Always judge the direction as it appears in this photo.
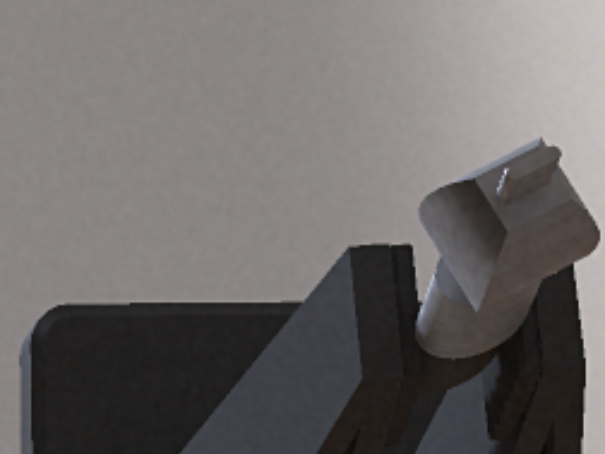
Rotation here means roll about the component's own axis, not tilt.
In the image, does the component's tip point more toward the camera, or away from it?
Toward

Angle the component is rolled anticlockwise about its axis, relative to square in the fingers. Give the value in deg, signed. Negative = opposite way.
25

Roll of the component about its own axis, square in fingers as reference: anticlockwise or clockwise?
Anticlockwise
